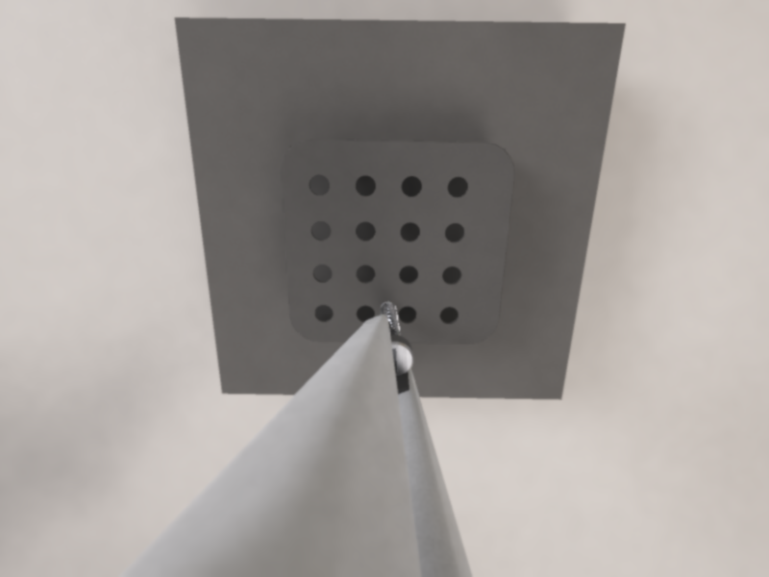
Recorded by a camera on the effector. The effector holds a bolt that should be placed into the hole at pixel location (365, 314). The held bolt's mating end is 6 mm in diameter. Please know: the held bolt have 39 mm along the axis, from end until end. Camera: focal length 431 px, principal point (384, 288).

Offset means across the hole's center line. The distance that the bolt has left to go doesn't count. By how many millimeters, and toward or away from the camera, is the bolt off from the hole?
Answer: 3.7 mm toward the camera.

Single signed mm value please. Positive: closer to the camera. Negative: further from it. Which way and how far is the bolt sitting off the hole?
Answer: 3.7

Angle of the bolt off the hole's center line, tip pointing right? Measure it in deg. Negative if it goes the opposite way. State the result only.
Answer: -3

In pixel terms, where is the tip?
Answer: (388, 308)

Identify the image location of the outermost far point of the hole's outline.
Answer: (365, 322)

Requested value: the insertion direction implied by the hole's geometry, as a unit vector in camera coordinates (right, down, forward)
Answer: [0.01, -0.33, 0.95]

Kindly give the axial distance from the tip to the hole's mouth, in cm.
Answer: 0.18

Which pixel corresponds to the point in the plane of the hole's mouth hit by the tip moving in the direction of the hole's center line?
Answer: (388, 306)
